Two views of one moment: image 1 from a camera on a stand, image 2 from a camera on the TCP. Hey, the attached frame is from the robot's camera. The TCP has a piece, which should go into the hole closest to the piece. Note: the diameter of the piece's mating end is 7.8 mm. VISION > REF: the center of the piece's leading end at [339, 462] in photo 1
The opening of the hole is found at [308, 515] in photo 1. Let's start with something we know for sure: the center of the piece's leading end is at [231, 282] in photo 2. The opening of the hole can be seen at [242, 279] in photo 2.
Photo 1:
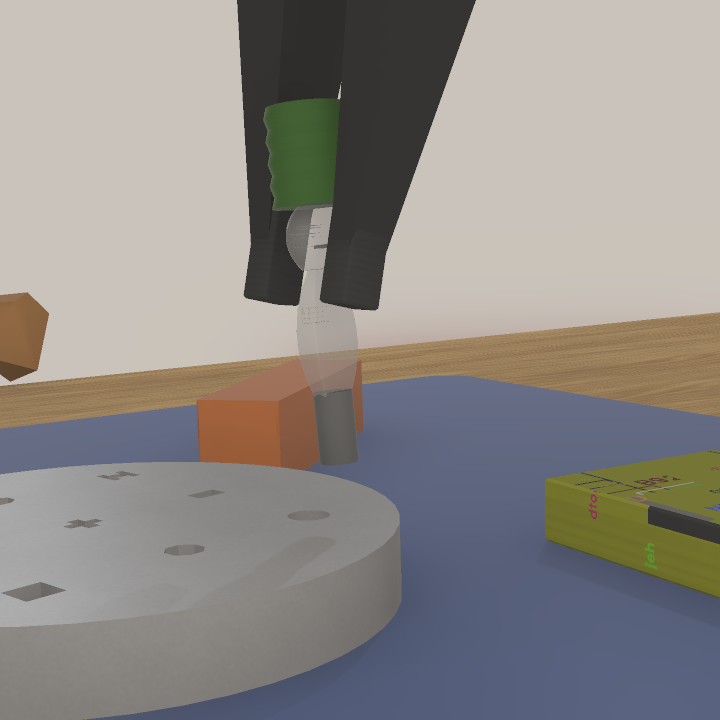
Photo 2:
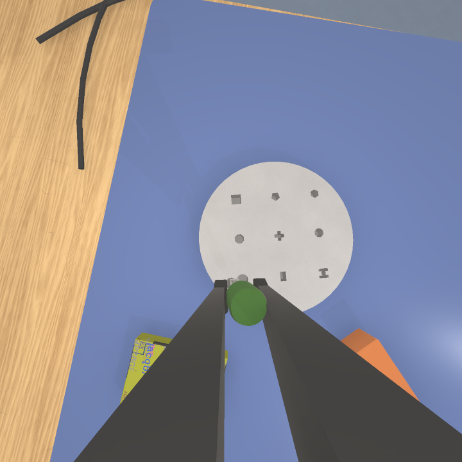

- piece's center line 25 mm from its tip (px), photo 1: [327, 337]
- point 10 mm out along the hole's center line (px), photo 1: [307, 467]
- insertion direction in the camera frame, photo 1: [0.03, 0.99, 0.13]
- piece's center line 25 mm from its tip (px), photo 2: [235, 288]
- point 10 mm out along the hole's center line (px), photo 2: [243, 281]
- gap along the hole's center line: 12.1 mm
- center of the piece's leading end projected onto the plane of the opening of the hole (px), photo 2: [231, 280]
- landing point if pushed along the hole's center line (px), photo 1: [341, 522]
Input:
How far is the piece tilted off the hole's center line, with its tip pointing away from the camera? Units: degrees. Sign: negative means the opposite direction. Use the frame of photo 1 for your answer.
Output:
-4.1
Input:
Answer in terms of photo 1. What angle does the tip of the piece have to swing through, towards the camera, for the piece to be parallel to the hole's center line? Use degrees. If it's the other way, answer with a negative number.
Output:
-4.1
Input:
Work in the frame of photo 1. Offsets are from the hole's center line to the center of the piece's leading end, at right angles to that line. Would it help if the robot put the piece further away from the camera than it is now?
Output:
Yes
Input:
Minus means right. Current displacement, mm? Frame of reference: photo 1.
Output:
-6.6 mm
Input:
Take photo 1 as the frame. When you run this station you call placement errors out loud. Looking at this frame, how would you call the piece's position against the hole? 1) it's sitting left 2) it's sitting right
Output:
2
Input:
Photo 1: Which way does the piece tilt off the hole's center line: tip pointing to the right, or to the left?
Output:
right
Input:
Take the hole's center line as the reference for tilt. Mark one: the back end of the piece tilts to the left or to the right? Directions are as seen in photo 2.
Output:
right
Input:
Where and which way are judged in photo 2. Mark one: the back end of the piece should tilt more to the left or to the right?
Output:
left
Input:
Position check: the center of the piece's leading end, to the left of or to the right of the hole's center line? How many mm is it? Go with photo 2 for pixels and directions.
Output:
9.2 mm left
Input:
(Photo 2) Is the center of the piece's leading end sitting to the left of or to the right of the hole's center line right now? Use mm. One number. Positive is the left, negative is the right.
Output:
9.2
